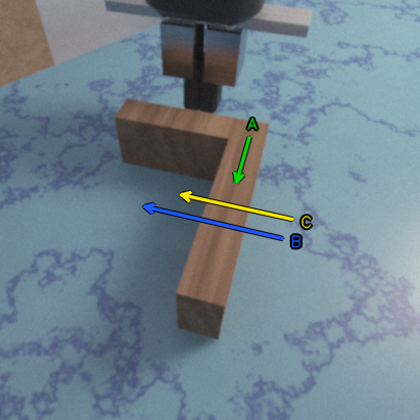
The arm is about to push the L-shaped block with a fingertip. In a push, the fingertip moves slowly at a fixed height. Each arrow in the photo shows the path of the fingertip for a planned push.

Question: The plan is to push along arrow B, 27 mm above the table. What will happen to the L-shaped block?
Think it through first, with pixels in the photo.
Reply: The push goes from [282, 238] to [144, 206].
In the photo, it goes mostly left.
The center of mass is at [206, 184]. Projected to the push's height, it's at [207, 169].
The push's line passes below the center of mass.
Pushing left, below the center of mass, turns it clockwise.
Answer: It slides, and turns clockwise by about 45° (seen from above).
